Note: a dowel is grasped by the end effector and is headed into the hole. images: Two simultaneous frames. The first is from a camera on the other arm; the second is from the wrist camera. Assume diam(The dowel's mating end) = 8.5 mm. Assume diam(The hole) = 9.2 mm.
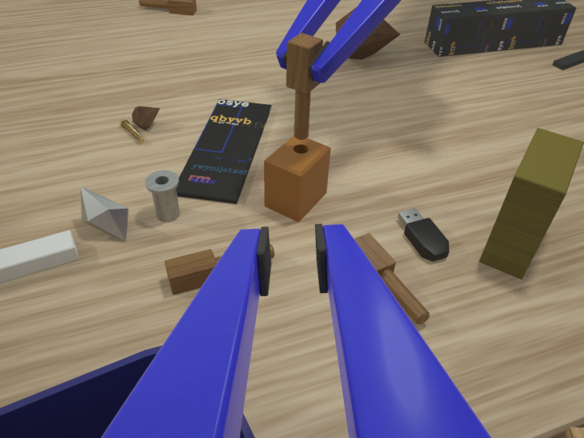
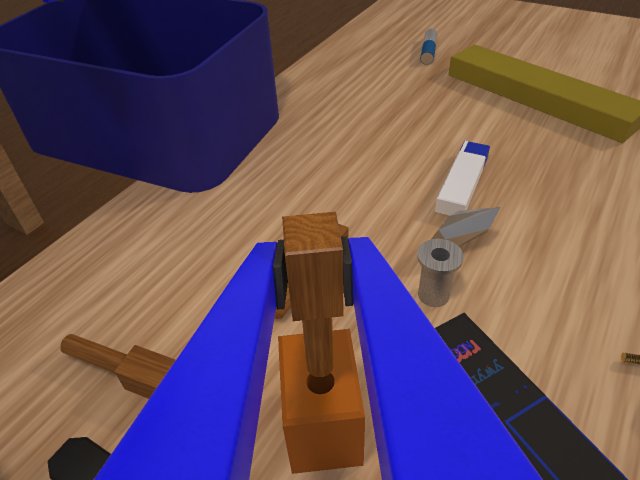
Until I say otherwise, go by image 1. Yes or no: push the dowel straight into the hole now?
Yes. It's lined up and straight, so slide it straight in.
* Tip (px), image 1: [301, 136]
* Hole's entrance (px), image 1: [300, 148]
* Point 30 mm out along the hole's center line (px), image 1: [303, 104]
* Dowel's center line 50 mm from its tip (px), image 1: [304, 55]
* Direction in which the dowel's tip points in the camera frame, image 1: [-0.02, 0.73, 0.69]
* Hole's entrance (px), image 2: [320, 381]
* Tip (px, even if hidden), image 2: [320, 366]
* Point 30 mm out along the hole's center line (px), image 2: [316, 325]
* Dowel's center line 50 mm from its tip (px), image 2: [313, 255]
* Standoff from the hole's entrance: 9 mm
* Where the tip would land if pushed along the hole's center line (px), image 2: [321, 381]
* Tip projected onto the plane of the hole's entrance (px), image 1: [300, 148]
